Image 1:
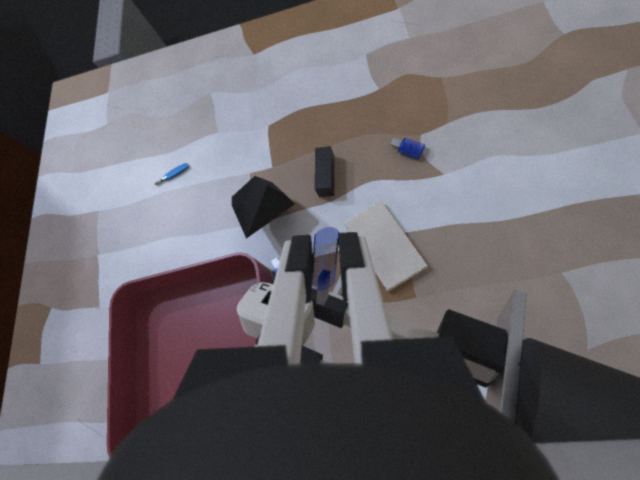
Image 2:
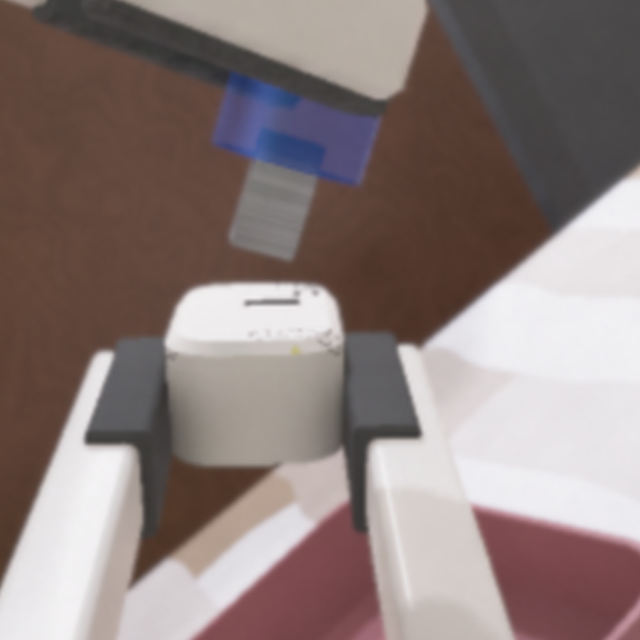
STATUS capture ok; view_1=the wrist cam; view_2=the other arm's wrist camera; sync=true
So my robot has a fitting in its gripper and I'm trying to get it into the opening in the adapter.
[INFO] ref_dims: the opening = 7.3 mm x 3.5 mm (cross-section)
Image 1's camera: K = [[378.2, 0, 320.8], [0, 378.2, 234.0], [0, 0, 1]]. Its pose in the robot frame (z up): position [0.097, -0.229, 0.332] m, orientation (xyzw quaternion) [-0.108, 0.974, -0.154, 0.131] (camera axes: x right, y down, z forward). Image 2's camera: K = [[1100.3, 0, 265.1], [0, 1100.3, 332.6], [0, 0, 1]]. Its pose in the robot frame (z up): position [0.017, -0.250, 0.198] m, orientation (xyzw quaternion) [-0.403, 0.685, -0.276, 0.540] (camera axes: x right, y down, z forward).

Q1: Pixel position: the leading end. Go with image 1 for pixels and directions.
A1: (322, 300)

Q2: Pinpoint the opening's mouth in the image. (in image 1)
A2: (268, 297)

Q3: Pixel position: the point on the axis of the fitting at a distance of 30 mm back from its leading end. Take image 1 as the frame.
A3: (326, 237)

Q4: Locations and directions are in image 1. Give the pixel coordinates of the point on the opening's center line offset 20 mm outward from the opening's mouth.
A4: (261, 269)

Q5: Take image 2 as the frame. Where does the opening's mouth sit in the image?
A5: (271, 302)

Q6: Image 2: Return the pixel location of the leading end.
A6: (260, 249)

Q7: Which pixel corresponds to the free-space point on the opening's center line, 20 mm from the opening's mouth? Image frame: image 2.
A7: (268, 160)

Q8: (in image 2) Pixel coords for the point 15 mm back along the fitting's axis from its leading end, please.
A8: (298, 119)

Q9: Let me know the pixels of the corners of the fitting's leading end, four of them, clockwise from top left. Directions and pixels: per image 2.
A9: (228, 238), (288, 254), (292, 261), (231, 244)

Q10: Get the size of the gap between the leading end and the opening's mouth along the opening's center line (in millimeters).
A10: 13 mm

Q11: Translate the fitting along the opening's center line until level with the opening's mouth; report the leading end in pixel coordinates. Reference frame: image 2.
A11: (263, 362)

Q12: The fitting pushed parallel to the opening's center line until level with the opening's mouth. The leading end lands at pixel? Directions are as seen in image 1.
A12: (324, 318)

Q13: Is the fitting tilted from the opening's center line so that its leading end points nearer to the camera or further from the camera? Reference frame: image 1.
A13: Nearer

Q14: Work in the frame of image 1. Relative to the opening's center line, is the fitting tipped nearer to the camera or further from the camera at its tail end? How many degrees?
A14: Further, 15°

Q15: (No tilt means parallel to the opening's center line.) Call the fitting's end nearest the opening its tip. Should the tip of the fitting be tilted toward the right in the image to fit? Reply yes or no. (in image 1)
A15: yes

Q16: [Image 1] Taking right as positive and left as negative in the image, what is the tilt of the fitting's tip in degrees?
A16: -10°

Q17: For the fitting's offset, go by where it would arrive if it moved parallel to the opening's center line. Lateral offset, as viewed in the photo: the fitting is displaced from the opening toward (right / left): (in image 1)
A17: Right

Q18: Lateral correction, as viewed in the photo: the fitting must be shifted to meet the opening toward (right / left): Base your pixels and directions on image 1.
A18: Left

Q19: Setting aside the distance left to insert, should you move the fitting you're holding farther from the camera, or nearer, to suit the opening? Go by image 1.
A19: Farther

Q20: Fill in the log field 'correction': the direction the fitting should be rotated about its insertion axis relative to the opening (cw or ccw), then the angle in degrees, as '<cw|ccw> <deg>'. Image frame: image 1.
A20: cw 8

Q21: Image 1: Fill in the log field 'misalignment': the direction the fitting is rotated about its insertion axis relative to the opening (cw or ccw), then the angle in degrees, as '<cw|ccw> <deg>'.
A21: ccw 8

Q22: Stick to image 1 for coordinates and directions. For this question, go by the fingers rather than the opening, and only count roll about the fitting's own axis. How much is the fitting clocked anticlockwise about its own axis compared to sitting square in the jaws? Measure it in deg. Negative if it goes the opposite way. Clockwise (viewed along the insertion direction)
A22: -17
